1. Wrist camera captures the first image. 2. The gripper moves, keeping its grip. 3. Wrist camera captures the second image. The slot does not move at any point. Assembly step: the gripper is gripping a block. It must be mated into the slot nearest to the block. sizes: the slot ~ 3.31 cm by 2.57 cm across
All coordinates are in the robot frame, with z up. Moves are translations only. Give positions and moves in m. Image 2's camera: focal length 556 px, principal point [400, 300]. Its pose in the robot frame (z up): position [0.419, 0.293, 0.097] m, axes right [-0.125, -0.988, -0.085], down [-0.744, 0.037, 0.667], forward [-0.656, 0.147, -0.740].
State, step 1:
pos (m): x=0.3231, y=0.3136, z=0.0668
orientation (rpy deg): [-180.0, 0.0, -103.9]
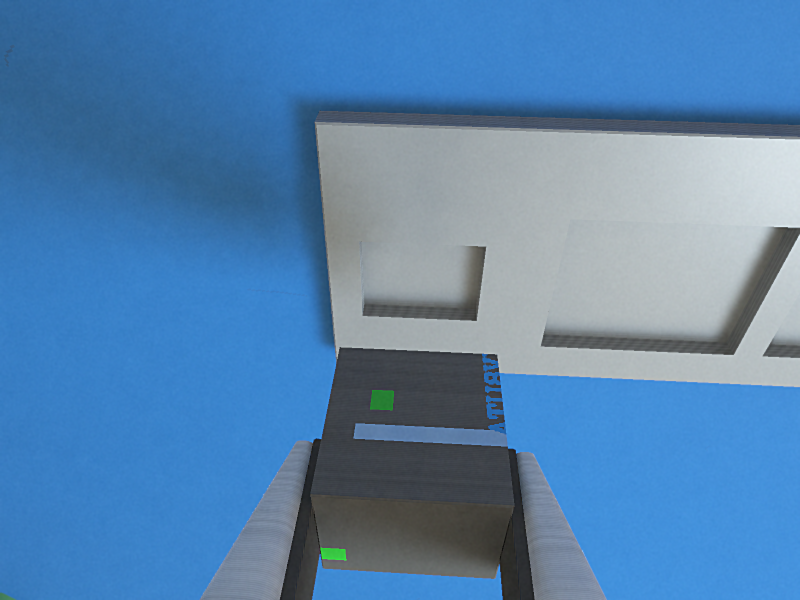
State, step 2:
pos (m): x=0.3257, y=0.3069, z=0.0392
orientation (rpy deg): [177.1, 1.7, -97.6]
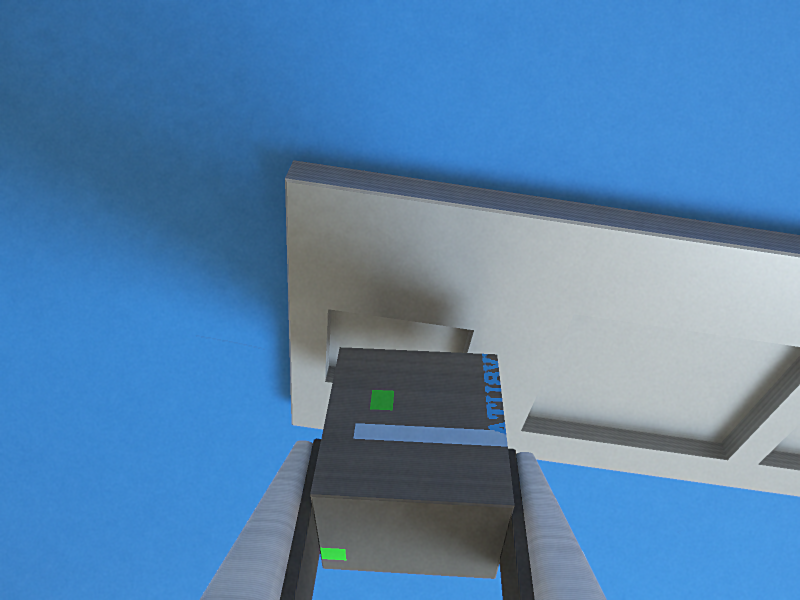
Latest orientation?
[177.1, 1.7, -97.6]
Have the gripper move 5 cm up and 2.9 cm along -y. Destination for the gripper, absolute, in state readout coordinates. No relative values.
x=0.3257, y=0.2779, z=0.0892
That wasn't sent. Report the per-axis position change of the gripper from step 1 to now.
x=0.0026, y=-0.0067, z=-0.0276
